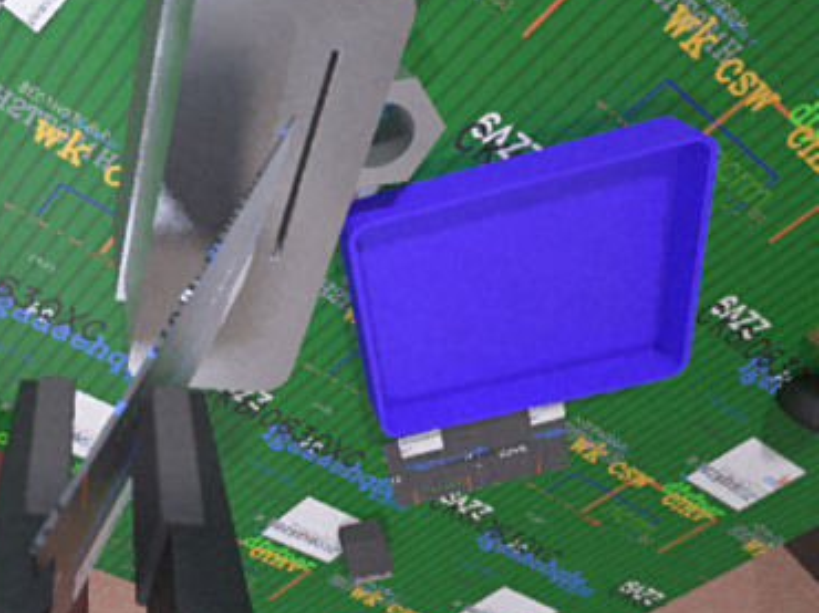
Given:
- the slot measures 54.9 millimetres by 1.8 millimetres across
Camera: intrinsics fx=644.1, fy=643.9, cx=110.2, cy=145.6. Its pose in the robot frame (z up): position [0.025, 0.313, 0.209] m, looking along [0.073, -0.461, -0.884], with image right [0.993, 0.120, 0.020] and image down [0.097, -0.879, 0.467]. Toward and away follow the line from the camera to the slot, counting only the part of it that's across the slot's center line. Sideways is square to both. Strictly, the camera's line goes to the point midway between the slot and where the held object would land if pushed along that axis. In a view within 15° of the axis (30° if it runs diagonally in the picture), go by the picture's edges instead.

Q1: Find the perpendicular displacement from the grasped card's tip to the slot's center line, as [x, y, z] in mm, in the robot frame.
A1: [9.7, 7.1, 0.0]

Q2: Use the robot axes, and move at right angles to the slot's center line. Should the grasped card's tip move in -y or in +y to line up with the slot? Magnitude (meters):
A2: +y, 0.007 m

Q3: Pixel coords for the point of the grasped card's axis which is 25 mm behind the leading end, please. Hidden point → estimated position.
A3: [220, 289]

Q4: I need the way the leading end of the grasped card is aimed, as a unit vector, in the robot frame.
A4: [0.50, 0.26, -0.83]

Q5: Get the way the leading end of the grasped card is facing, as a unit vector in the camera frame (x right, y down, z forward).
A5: [0.51, -0.57, 0.65]

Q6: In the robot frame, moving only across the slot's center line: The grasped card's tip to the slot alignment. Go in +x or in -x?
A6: +x

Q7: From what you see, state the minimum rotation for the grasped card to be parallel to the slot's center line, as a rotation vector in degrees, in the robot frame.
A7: [-16, 30, 0]

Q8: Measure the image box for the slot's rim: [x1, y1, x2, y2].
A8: [272, 52, 340, 257]

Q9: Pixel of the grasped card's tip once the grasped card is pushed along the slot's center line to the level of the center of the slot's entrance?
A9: [255, 185]

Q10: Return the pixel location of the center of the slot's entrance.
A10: [303, 163]

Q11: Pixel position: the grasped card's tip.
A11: [265, 209]
